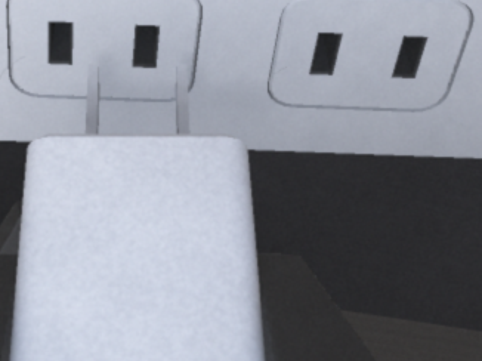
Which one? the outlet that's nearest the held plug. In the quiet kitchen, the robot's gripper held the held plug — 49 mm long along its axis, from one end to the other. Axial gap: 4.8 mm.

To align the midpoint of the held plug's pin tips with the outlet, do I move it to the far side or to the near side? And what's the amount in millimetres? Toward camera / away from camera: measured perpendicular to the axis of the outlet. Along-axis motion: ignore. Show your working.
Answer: Leading end at x=137, y=75, outlet at x=103, y=45
Gap along the axis ≈ 4.8 mm
Pushed straight in, it lands at x=137, y=53
Its miss has a component of 8.0 px to the far side
Scale that way ≈ 5.01 px/mm
Offset = 8.0 / 5.01 = 1.6 mm
Answer: near side, 1.6 mm

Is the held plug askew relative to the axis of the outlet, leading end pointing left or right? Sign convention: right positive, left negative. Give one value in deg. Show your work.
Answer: Leading end at x=137, y=75
30 mm back along its center line: x=137, y=259
If it were straight, that would be at x=137, y=241
The difference has a component of 0.7 px right
At about 7.97 px/mm, that's 0.7 / 7.97 = 0.1 mm
Its tail end leans asin(0.1 / 30) = 0° that way
Answer: 0

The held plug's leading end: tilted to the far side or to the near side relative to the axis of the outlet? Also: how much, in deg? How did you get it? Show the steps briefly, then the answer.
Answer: If it were straight, the held plug would be seen about 43° from end-on
It's seen about 51° from end-on
Its tail end leans 51 - 43 = 8° to the far side, so its leading end points to the near side
Answer: near side, 8°

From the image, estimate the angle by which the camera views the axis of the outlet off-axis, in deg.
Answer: 41°

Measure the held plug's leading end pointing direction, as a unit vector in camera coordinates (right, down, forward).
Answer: [0.00, -0.75, 0.66]

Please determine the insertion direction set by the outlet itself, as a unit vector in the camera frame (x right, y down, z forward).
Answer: [0.00, -0.65, 0.76]
